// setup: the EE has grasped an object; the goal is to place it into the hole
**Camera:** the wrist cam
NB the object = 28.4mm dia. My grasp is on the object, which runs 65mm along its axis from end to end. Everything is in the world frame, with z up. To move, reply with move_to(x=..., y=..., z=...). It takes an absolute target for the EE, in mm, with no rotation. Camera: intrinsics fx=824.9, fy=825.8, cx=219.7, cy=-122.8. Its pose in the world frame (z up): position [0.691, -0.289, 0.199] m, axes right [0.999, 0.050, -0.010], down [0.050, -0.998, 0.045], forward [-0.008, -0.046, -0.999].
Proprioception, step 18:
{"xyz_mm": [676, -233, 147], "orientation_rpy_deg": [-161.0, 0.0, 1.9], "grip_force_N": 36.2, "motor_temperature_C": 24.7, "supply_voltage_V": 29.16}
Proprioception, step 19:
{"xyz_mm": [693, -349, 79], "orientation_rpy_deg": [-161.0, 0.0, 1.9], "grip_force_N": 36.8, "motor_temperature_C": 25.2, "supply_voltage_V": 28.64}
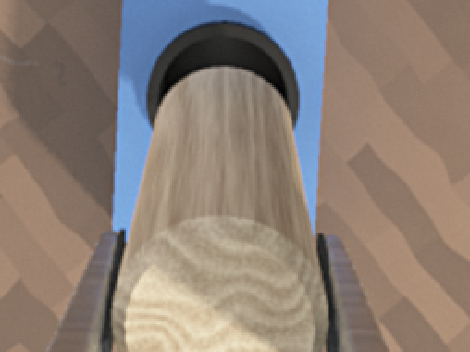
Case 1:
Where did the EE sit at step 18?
[676, -233, 147]

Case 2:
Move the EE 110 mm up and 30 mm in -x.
move_to(x=663, y=-349, z=189)

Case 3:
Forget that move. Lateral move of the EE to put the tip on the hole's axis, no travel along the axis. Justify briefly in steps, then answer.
Now at [693, -349, 79]
Move by [0, 2, 0]
x: 693 + 0 = 693
y: -349 + 2 = -347
z: 79 + 0 = 79
Answer: move_to(x=693, y=-347, z=79)
